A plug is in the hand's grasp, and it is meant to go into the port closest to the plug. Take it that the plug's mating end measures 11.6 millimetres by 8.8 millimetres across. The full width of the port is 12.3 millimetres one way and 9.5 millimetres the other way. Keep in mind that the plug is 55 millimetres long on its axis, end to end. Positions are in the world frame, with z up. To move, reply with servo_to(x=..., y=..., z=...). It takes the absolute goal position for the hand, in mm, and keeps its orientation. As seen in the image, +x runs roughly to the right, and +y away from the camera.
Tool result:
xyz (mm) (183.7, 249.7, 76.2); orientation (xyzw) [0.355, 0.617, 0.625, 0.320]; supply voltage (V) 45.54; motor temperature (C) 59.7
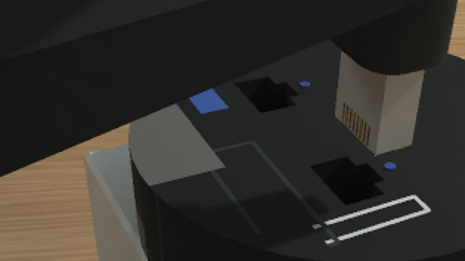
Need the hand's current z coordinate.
76.2 mm
